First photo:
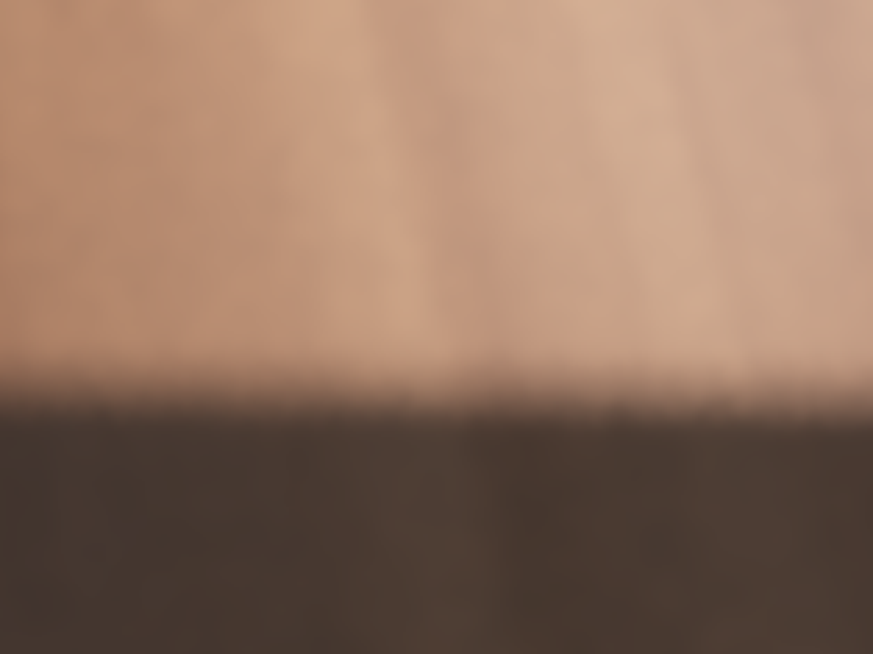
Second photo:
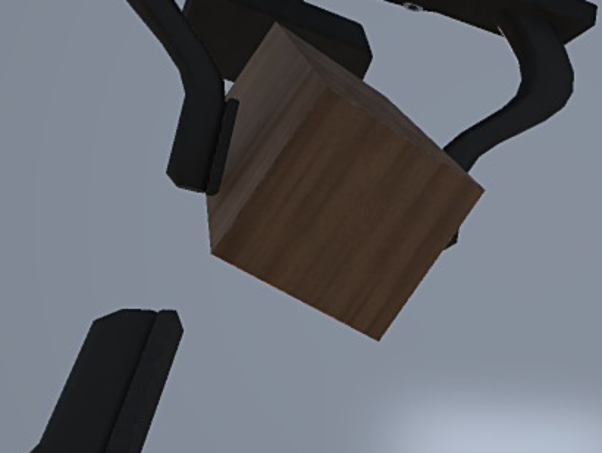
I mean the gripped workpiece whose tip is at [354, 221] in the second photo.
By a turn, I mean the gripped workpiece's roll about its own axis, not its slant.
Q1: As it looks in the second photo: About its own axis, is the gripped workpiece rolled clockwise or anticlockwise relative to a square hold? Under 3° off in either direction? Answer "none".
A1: Clockwise

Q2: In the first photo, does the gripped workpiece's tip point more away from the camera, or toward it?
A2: Away

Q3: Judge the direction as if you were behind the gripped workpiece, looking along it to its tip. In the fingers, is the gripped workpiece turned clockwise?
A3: No
